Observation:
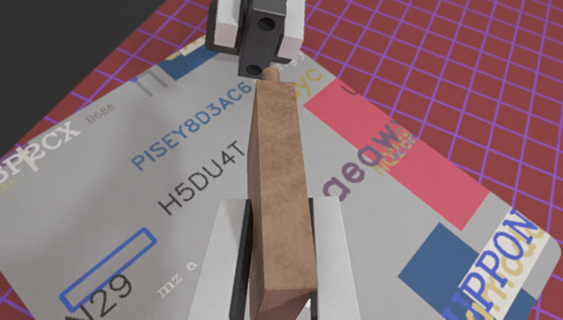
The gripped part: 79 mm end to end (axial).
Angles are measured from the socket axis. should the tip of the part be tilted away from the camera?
no

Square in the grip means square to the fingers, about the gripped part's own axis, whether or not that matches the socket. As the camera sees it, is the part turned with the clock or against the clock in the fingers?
with

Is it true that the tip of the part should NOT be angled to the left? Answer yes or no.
yes

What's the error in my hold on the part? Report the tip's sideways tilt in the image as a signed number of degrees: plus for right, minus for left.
-3°

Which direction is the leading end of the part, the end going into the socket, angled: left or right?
left

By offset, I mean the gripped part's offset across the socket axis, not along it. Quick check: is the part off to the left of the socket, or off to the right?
It's off to the right.

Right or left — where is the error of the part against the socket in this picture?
Right

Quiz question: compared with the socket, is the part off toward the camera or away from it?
Away from it

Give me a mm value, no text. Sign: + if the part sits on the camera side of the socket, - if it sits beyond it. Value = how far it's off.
-4.6

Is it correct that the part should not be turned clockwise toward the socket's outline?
No
